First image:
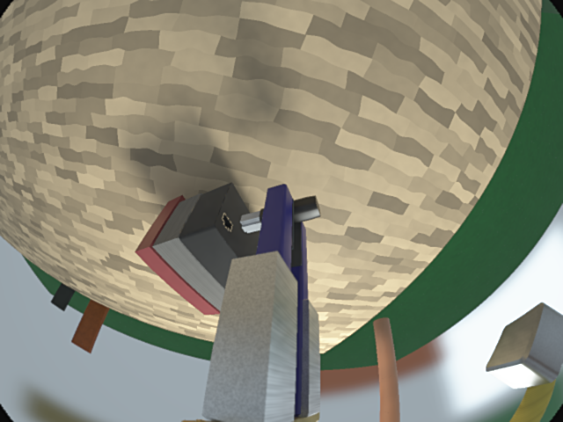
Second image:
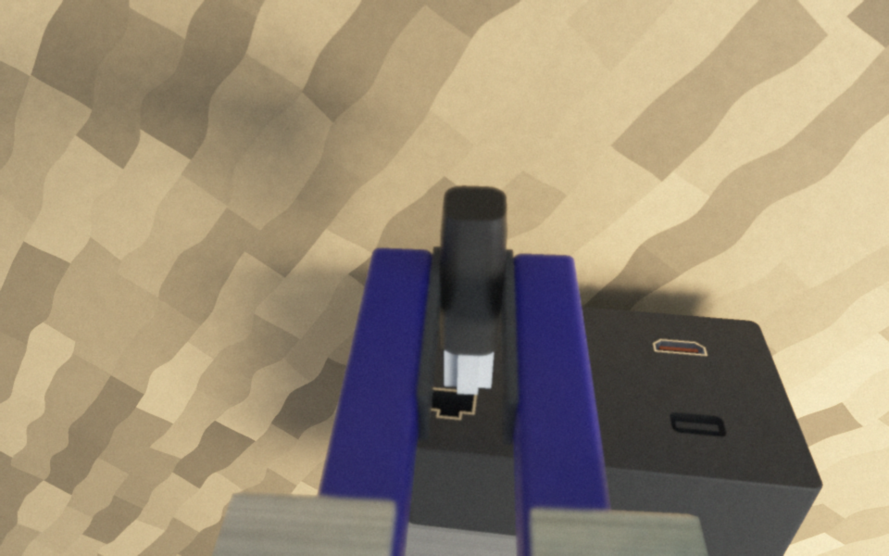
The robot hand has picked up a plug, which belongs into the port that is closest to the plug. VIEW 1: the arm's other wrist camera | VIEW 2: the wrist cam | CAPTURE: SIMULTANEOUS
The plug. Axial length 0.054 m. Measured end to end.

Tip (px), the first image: (244, 224)
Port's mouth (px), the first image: (227, 222)
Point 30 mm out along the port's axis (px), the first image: (264, 209)
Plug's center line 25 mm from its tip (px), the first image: (276, 216)
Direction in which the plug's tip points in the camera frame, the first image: [-0.93, 0.24, 0.27]
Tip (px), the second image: (468, 377)
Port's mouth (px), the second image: (451, 400)
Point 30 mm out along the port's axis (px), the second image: (452, 316)
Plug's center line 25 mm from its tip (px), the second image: (470, 306)
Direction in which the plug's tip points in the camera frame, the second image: [-0.01, 0.75, 0.66]
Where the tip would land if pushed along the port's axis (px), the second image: (467, 410)
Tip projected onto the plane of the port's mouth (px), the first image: (229, 229)
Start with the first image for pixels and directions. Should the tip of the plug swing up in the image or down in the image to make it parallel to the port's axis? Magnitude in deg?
3° down
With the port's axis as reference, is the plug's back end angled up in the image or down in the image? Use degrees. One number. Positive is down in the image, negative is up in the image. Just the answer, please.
+3
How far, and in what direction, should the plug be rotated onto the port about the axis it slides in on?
4 degrees clockwise
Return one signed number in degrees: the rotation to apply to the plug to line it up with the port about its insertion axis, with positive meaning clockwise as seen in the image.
4
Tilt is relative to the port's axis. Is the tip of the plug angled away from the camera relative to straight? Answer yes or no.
yes
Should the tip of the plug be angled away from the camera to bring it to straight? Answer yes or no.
no
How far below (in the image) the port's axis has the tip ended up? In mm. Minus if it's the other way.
+5.4
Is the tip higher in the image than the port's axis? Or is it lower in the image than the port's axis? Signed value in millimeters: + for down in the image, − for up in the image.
+5.4
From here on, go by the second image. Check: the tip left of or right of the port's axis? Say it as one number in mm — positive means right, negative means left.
+4.2
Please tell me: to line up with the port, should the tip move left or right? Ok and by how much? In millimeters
4.2 mm left
